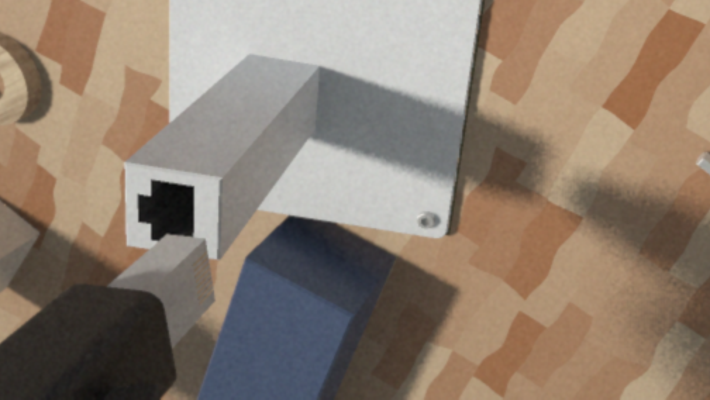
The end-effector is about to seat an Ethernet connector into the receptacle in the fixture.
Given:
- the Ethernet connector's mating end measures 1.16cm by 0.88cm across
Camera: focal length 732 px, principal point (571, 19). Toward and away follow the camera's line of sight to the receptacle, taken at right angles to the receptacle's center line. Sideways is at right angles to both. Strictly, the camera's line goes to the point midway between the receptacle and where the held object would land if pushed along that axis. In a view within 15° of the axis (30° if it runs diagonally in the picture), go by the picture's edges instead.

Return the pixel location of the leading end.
(192, 267)
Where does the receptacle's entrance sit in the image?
(172, 213)
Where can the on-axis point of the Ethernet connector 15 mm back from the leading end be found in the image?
(124, 333)
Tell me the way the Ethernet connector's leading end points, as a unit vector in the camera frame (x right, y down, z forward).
[0.14, -0.30, 0.95]
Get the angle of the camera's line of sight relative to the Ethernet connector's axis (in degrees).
48.9
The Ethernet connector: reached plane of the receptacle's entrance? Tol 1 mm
no
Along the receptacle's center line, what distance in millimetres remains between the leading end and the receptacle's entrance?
9.8 mm
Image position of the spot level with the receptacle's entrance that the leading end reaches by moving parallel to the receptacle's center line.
(220, 230)
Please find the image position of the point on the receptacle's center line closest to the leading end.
(139, 249)
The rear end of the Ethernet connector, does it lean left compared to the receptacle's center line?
yes
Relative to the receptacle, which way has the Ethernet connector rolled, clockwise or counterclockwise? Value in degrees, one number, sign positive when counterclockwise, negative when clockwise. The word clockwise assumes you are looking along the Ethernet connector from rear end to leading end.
9.5
